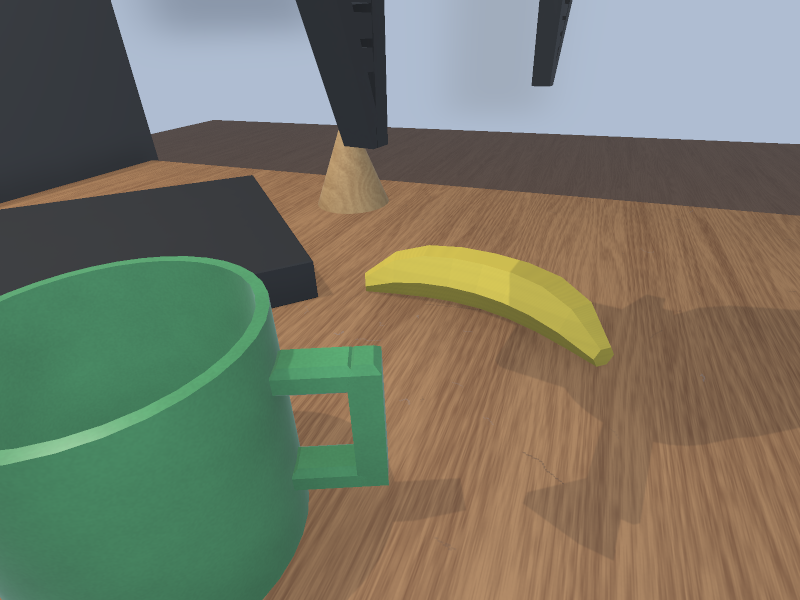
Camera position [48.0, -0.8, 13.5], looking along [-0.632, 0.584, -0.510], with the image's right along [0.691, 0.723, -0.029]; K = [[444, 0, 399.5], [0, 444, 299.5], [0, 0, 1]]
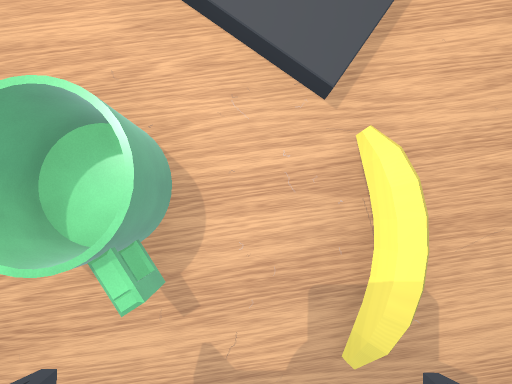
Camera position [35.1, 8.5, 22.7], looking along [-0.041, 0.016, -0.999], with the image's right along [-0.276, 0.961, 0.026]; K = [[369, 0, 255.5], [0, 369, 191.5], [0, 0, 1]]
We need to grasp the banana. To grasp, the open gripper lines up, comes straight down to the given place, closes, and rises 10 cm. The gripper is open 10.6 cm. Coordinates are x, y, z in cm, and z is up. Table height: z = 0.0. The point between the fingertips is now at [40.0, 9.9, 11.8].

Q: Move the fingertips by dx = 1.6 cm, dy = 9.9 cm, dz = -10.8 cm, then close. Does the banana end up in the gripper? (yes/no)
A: no

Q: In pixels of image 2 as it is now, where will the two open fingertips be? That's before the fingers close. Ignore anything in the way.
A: [309, 365] and [488, 367]

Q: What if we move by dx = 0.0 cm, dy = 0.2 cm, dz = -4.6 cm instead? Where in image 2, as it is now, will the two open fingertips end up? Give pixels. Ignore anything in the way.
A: [119, 329] and [375, 332]

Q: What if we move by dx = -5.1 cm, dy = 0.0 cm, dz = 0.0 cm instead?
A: [109, 208] and [466, 216]
